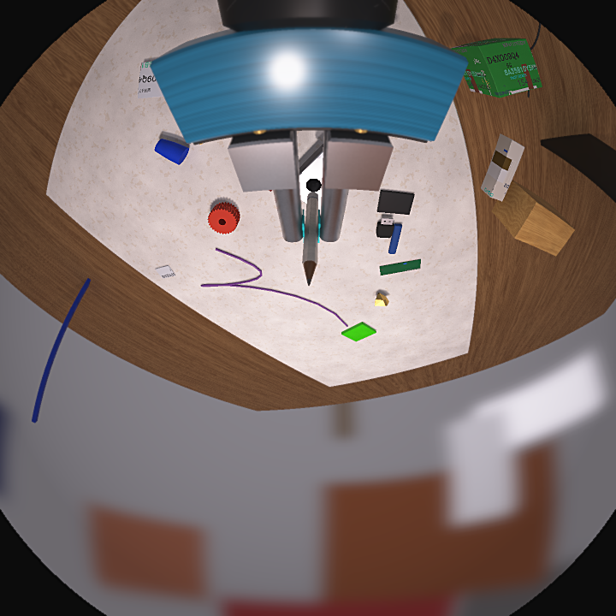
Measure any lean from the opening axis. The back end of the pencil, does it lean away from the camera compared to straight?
Yes
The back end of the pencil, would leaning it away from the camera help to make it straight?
No
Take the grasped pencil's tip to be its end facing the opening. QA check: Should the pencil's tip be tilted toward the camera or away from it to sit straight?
The tip should be tilted 7° away from the camera.
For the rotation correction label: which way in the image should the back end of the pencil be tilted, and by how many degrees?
Right, 2°
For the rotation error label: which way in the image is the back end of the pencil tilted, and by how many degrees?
Left, 2°
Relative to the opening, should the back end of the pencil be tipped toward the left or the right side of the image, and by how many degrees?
Toward the right side, 2 degrees
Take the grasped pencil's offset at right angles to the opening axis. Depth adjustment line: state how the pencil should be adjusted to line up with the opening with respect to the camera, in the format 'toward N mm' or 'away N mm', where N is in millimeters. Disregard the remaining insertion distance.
away 9.3 mm
